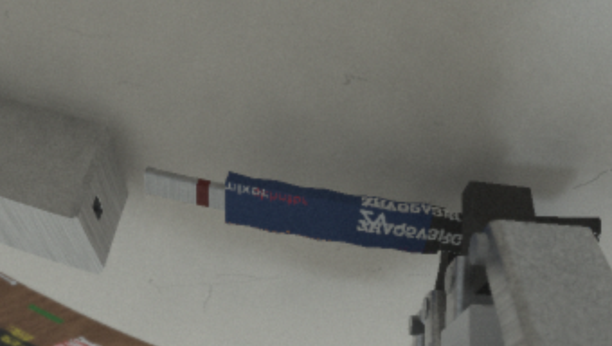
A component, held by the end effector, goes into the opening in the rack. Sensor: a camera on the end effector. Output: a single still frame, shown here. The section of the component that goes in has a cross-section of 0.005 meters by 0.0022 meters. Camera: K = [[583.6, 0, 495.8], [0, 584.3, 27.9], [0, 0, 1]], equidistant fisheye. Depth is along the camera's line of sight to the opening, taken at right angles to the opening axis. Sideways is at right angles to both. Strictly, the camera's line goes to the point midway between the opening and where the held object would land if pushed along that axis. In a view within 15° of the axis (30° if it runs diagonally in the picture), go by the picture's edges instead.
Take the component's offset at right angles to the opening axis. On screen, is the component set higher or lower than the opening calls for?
higher
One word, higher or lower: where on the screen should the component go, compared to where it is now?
lower
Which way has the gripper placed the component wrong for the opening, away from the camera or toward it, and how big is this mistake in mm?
Toward the camera, 6.1 mm.
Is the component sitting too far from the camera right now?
No
